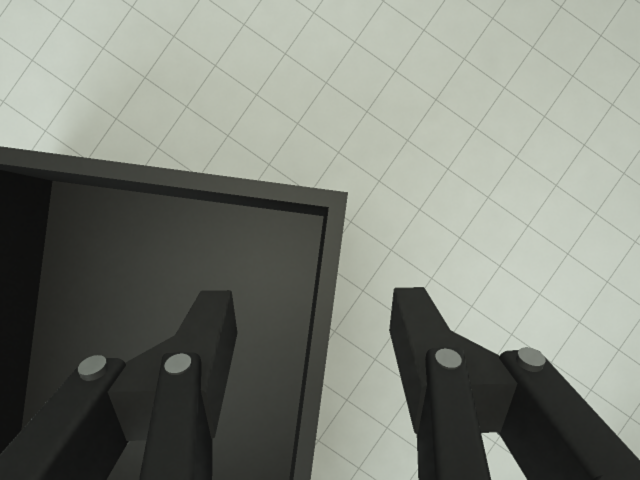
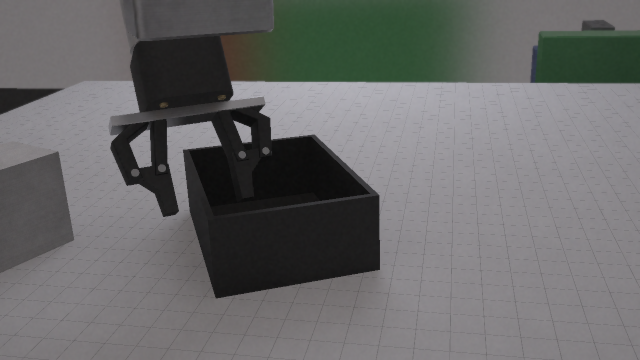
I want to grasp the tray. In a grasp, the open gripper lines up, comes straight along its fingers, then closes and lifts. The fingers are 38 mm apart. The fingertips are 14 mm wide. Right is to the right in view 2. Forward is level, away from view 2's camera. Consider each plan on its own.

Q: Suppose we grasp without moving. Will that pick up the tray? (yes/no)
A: yes

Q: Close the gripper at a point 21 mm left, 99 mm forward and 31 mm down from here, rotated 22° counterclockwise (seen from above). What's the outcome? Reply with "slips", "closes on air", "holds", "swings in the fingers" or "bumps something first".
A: bumps something first

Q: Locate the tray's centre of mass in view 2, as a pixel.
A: (272, 213)
